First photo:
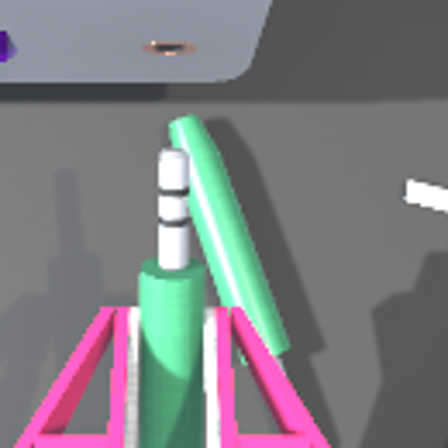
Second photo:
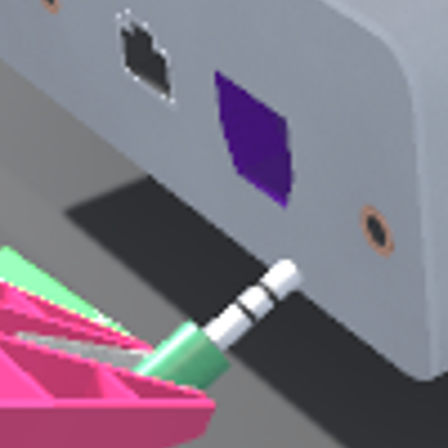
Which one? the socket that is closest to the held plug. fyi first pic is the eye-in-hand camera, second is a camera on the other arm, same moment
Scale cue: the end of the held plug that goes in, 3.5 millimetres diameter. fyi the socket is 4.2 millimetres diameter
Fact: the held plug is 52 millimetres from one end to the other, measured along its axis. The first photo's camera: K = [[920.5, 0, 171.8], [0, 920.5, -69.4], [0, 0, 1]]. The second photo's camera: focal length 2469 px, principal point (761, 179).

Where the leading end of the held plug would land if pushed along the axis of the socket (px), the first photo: (174, 47)
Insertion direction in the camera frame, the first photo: [0.00, -0.93, 0.37]
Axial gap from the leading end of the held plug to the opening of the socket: 12 mm
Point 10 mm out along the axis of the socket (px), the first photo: (169, 130)
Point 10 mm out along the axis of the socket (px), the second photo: (310, 261)
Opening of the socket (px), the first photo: (169, 48)
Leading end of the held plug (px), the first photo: (174, 149)
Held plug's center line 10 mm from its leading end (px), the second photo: (234, 322)
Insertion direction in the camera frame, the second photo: [0.73, -0.36, 0.57]
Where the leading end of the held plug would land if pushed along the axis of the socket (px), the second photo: (379, 230)
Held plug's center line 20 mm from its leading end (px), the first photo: (172, 317)
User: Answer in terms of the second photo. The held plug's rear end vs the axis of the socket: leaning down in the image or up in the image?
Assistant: Down
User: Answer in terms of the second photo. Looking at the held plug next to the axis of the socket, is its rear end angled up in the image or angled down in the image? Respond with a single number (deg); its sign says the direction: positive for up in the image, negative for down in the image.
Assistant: -17
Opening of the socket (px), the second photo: (376, 230)
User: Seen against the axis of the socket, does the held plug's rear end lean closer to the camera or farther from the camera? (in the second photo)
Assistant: Farther
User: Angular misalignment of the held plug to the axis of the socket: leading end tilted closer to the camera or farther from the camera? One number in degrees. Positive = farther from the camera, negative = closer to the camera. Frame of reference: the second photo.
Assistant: -15
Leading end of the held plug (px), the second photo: (296, 267)
